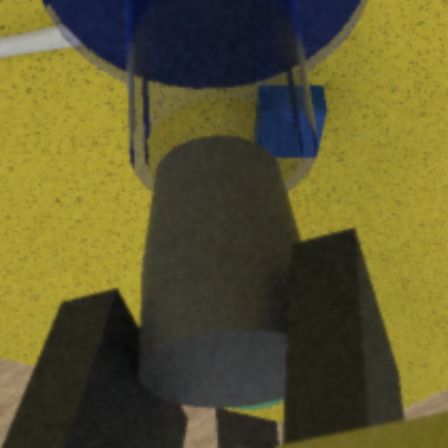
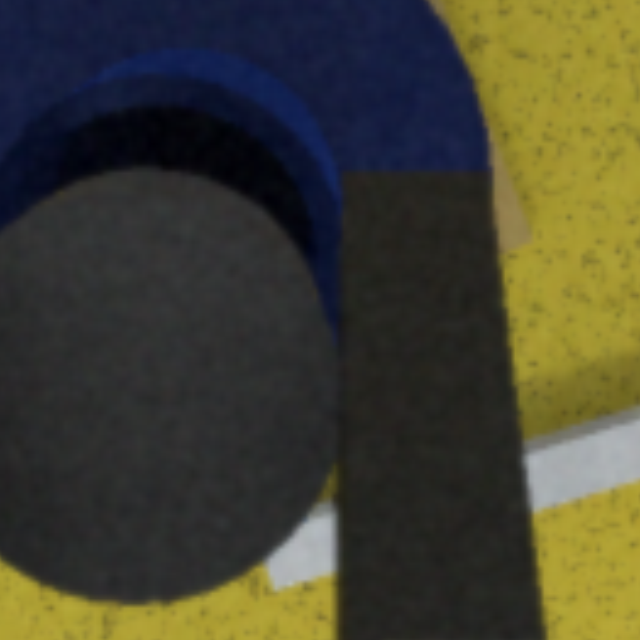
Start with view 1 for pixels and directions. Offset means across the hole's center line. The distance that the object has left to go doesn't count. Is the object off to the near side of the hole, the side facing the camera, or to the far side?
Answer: near
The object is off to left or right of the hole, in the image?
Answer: Left
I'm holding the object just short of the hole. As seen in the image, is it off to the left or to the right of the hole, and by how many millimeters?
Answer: To the left, 1.2 mm
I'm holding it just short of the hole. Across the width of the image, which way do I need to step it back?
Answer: To the right.
